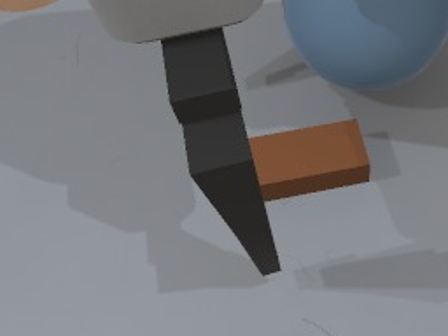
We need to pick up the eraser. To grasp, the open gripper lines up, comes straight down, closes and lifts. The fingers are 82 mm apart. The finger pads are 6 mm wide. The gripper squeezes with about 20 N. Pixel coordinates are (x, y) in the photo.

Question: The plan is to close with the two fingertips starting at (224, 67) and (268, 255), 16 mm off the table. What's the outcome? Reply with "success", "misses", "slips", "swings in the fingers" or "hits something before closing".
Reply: misses
